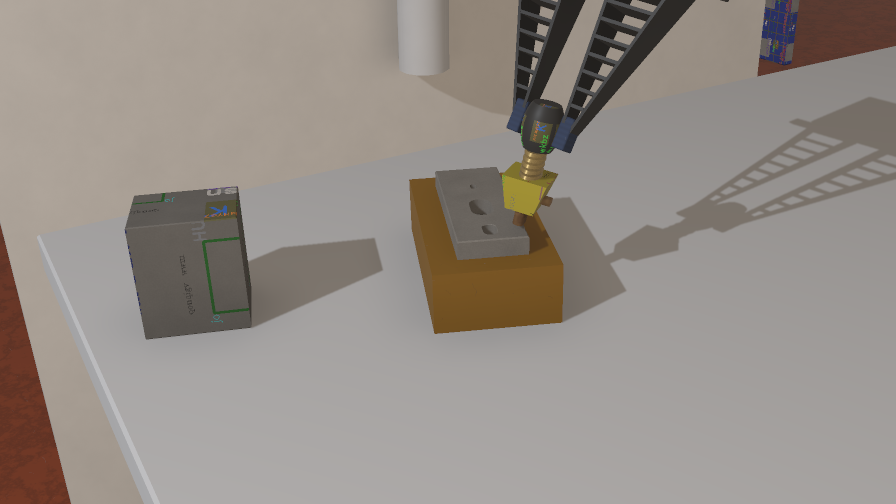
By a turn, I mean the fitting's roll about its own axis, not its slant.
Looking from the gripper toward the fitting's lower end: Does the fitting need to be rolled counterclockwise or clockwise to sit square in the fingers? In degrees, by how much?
clockwise, 19 degrees

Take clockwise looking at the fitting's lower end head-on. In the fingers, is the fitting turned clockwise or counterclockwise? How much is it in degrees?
clockwise, 19 degrees
